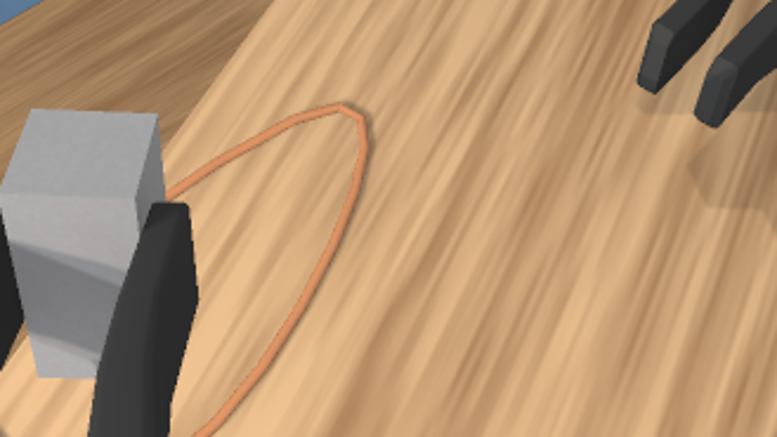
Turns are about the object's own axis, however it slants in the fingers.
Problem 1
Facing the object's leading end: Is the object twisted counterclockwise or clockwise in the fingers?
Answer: Counterclockwise
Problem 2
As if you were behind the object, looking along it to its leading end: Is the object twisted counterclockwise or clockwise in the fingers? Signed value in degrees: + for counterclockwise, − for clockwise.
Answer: -4
